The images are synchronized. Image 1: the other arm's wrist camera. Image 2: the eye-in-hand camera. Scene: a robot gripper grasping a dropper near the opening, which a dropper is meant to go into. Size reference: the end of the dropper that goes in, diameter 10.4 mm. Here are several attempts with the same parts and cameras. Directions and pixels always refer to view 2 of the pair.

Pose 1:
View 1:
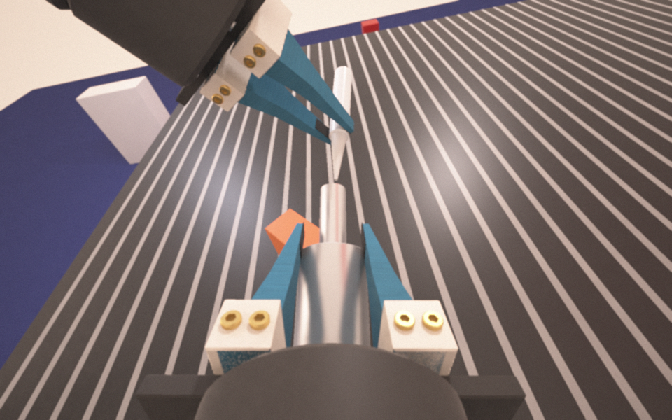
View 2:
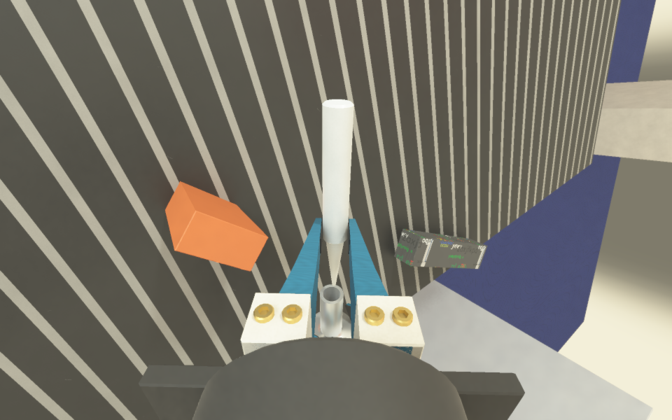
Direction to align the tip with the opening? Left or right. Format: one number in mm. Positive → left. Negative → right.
1.2

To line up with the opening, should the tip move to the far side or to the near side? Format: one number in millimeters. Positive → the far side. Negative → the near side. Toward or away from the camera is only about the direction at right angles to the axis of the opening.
-1.0

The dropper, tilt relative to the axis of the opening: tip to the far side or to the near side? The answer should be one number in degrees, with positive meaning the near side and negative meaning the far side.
5
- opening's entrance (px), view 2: (331, 293)
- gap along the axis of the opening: 7.6 mm

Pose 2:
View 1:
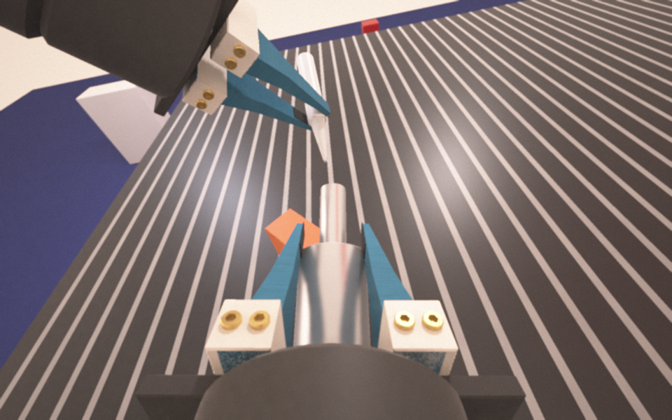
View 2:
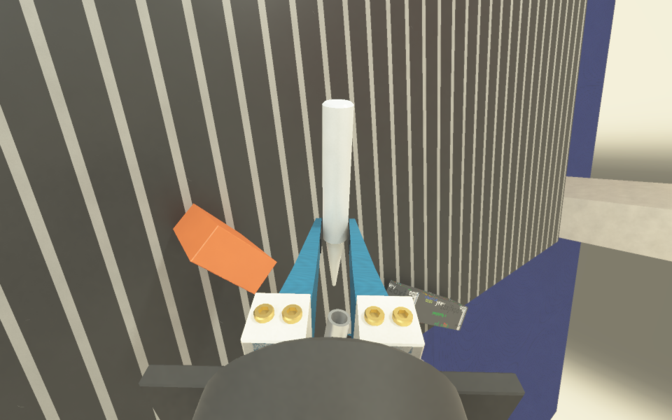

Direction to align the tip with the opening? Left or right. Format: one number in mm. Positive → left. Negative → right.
-7.2

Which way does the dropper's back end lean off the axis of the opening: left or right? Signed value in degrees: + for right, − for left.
-6

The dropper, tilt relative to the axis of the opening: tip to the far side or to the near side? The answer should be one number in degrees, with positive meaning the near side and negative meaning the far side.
-8
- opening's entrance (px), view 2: (339, 317)
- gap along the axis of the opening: 25.4 mm

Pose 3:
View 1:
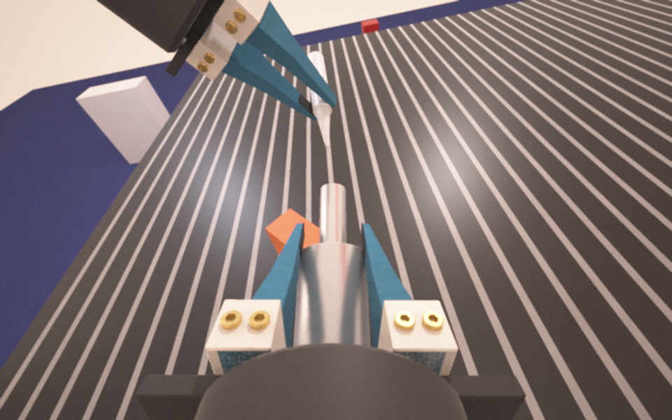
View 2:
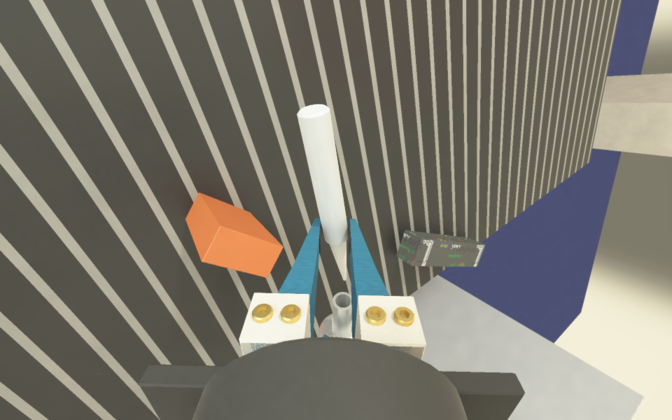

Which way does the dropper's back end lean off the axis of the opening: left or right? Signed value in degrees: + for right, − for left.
-9

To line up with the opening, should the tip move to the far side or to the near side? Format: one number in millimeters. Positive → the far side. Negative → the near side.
5.2
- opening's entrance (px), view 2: (343, 300)
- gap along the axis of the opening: 29.8 mm

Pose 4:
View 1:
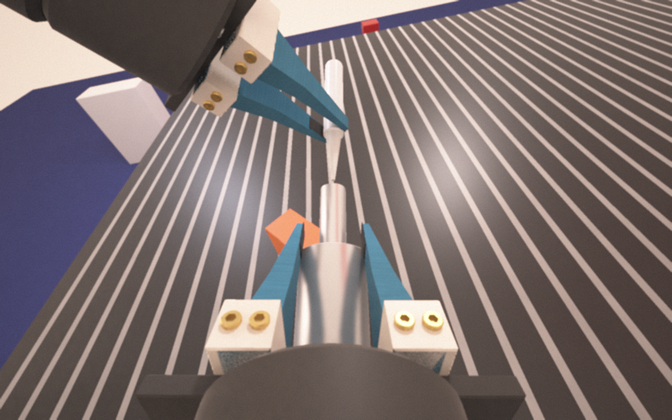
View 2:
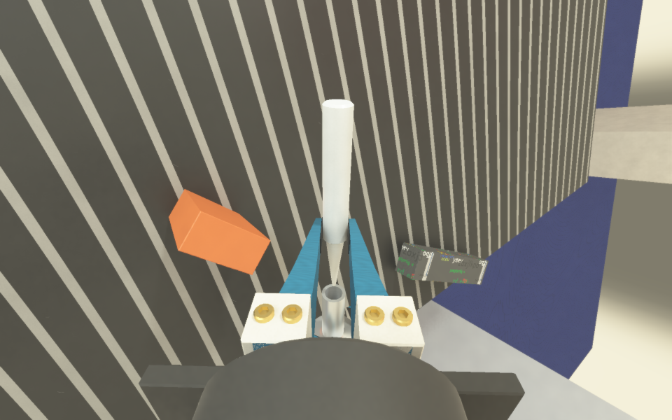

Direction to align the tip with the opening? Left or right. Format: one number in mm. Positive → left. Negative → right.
0.0

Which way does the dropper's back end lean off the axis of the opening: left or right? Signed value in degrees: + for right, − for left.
0

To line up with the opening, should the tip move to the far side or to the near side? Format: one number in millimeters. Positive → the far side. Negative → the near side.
0.0

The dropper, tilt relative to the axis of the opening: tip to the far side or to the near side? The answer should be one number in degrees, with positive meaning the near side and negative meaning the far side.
0
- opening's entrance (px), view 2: (333, 292)
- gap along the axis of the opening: 7.1 mm

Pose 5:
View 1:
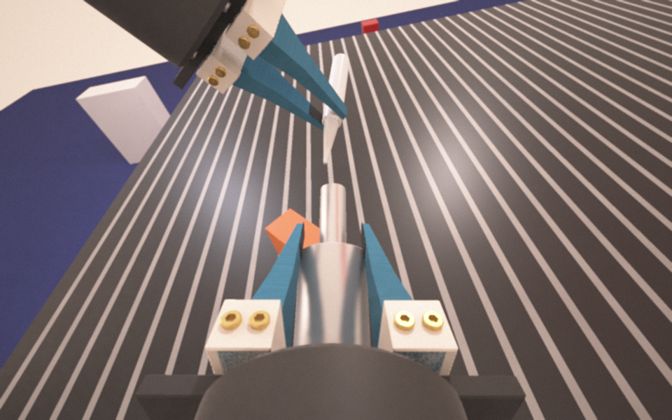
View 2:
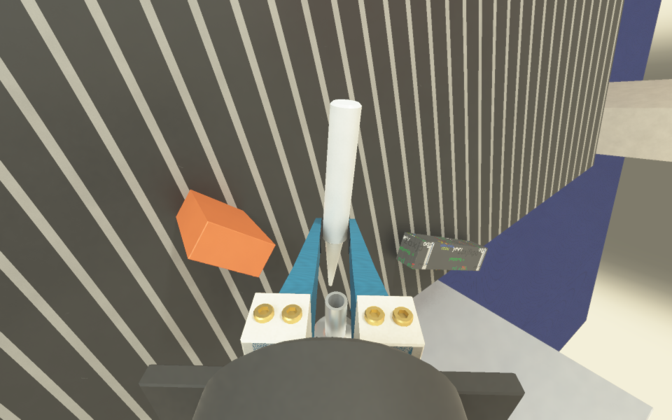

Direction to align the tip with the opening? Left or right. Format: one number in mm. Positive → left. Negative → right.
-4.0

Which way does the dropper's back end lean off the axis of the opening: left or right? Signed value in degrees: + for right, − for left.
3

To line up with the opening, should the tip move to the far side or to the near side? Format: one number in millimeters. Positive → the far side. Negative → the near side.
3.2

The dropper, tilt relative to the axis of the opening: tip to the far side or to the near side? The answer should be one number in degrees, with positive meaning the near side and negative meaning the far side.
5
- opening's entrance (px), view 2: (336, 300)
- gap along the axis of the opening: 20.1 mm

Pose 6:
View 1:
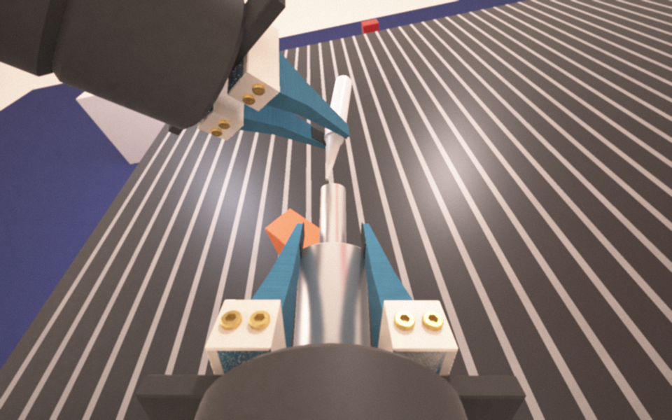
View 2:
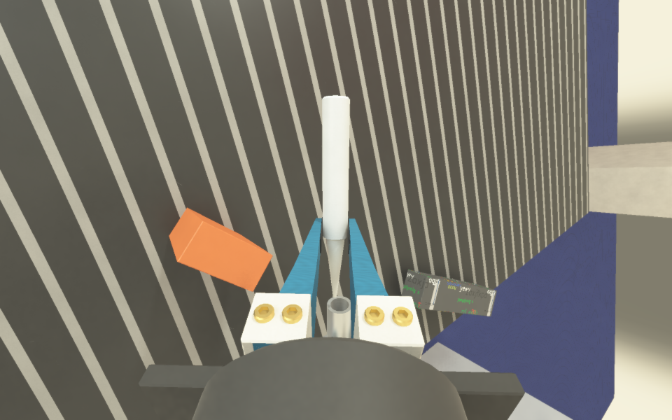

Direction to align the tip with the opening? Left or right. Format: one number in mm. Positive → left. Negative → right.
-2.8

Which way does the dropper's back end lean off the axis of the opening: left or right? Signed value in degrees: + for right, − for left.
-1

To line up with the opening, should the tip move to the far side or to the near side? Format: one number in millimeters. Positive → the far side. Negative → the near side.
2.5

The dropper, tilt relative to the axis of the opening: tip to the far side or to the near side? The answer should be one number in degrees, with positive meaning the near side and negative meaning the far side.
10
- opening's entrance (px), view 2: (339, 304)
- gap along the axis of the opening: 7.8 mm
